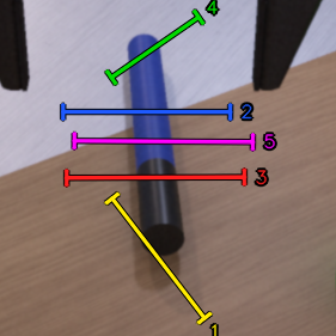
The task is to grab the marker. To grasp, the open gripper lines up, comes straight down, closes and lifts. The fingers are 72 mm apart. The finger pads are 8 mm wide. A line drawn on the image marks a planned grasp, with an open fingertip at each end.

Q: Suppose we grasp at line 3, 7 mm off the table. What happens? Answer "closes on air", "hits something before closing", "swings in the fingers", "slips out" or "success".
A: success
